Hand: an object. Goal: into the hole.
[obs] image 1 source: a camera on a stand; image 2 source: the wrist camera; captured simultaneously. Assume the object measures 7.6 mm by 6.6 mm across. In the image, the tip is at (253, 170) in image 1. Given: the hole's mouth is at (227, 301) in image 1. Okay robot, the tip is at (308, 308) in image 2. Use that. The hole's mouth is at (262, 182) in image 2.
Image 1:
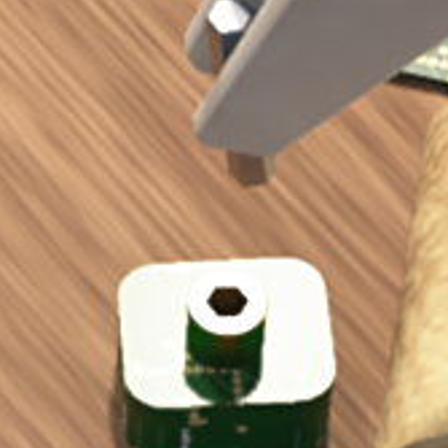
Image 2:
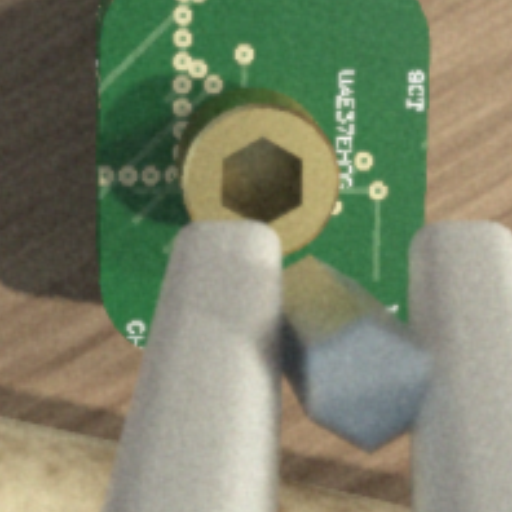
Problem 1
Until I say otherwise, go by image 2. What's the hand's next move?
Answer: Swing the object's back end 7° toward the bottom of the picture, pivoting on its tip. Shift the object 2.9 mm toward the top of the picture. Then slide it straight in.

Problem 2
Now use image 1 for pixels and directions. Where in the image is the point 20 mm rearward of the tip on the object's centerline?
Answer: (241, 93)

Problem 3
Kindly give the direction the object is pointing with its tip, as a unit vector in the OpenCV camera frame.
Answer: [0.13, 0.54, 0.83]

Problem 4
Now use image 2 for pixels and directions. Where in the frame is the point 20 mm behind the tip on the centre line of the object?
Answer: (336, 342)

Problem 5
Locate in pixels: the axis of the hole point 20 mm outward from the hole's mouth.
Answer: (286, 229)

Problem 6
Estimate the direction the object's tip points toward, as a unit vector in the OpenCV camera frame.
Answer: [-0.10, -0.07, 0.99]

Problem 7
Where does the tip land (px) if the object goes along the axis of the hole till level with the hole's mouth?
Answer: (264, 216)

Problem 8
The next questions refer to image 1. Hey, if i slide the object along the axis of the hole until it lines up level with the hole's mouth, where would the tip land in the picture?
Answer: (244, 299)
